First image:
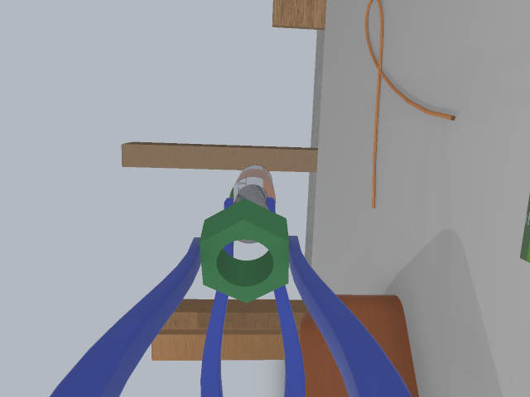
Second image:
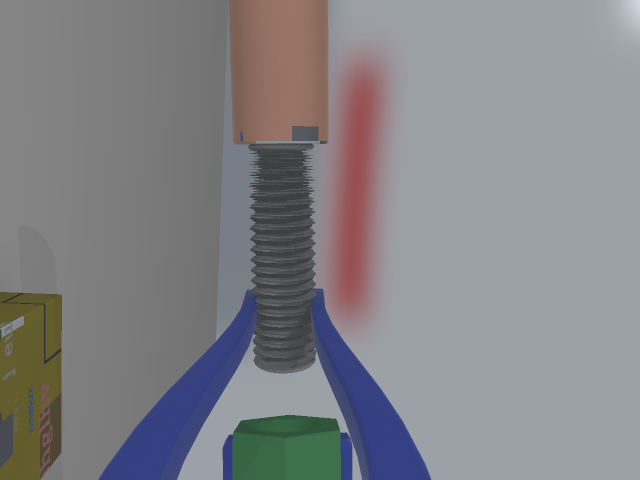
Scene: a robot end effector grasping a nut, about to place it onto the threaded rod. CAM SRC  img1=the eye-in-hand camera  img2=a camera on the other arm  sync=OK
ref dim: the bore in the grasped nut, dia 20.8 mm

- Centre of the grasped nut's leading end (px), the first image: (246, 239)
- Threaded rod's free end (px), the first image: (249, 223)
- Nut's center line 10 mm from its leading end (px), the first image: (245, 253)
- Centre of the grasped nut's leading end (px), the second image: (287, 424)
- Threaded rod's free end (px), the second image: (285, 361)
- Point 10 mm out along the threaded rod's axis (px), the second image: (285, 391)
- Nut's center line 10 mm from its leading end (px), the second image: (287, 458)
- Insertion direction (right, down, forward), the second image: [-0.01, -0.99, -0.17]
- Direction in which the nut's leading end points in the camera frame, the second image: [-0.01, -0.99, 0.15]
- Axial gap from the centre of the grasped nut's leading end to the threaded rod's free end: 20 mm
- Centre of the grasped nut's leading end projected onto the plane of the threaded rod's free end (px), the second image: (286, 364)
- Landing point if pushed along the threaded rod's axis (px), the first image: (247, 228)

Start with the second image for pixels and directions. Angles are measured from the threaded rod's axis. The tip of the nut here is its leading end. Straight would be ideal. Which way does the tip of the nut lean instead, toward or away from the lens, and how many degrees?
Away from the lens, 18.2°

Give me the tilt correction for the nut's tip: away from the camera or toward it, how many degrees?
Toward the camera, 18.2°

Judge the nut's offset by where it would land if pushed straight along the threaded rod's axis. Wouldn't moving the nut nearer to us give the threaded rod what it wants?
No

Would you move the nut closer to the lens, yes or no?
No

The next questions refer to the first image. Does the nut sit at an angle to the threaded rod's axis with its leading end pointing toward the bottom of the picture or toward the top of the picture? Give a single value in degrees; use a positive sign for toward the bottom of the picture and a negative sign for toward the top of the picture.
-18.2

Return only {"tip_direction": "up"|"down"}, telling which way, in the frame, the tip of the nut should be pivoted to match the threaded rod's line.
{"tip_direction": "down"}
